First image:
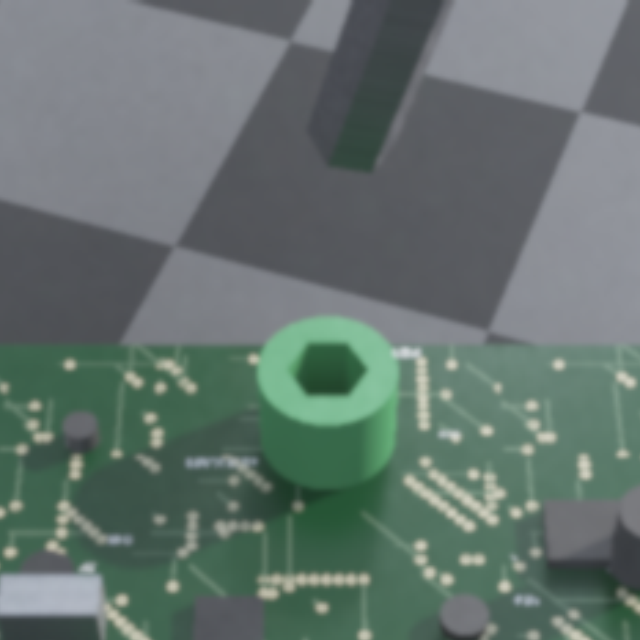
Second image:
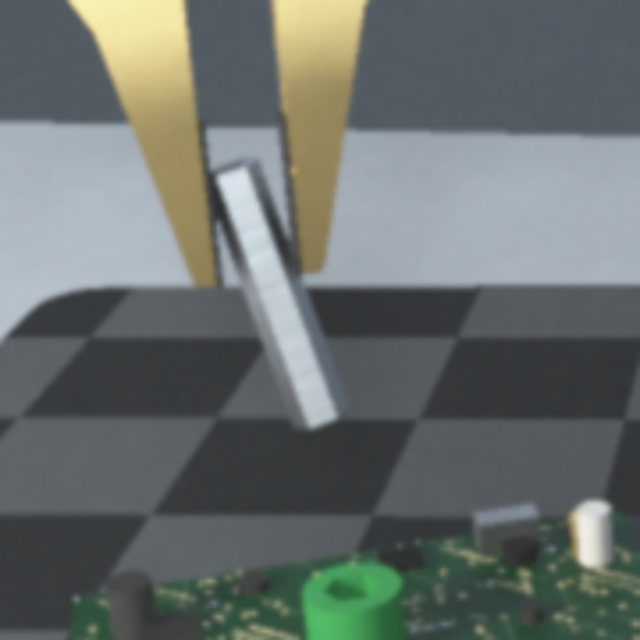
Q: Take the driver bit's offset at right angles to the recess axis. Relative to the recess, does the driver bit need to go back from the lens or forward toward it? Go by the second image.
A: Back from the lens, 2.4 mm.

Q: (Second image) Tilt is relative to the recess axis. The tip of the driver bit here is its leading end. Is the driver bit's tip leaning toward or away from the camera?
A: It's leaning toward the camera.

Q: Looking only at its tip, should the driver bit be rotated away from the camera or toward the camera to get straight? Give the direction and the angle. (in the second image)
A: Away from the camera, 10°

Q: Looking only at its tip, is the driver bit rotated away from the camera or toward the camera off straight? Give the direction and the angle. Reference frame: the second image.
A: Toward the camera, 10°

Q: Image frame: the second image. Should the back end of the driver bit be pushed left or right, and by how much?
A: Right, 14°

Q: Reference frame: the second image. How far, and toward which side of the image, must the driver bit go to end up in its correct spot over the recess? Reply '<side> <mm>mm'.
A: right 1.7mm

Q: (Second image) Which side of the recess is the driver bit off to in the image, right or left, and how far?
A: Left, 1.7 mm

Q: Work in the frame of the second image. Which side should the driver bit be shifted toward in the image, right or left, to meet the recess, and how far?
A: Right, 1.7 mm
